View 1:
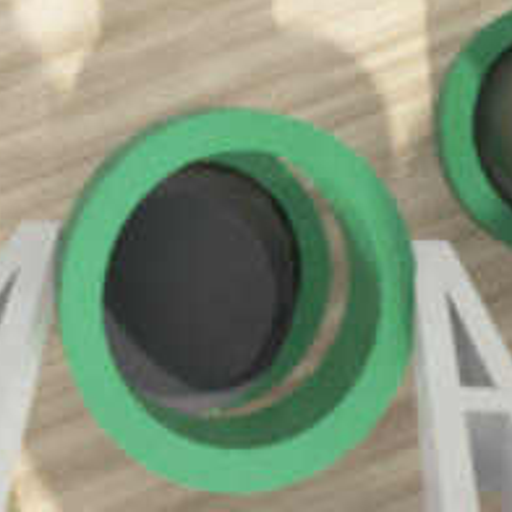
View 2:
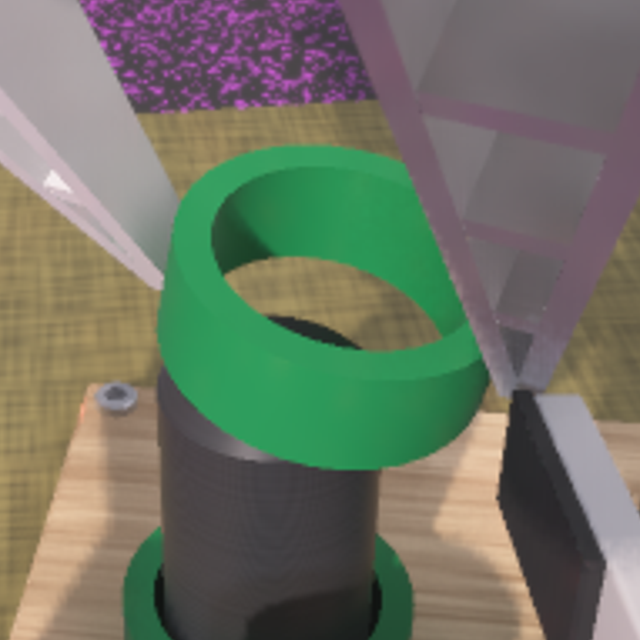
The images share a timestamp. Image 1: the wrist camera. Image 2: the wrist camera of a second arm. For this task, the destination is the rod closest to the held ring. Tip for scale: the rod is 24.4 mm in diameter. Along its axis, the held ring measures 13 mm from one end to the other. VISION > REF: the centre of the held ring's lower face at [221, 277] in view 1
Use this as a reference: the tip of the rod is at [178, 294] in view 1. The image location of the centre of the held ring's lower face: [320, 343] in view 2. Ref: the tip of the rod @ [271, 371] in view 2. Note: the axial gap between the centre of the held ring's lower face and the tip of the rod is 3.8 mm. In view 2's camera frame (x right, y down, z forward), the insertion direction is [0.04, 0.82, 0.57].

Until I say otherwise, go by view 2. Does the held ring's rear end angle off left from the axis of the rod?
No

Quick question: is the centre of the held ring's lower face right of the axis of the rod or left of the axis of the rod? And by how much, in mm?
5.0 mm right

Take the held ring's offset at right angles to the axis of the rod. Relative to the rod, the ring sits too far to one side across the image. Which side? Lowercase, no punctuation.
right

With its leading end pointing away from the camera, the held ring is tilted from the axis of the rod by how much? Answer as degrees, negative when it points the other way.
8
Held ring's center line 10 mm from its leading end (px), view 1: [238, 292]
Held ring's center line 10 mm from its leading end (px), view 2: [341, 273]
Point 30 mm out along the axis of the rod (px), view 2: [276, 117]
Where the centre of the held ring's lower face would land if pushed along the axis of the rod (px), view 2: [319, 372]
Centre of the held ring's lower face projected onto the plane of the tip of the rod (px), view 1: [222, 274]

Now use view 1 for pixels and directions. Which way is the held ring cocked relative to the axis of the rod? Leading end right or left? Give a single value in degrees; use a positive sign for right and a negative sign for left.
-12

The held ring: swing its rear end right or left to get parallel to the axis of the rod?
Left
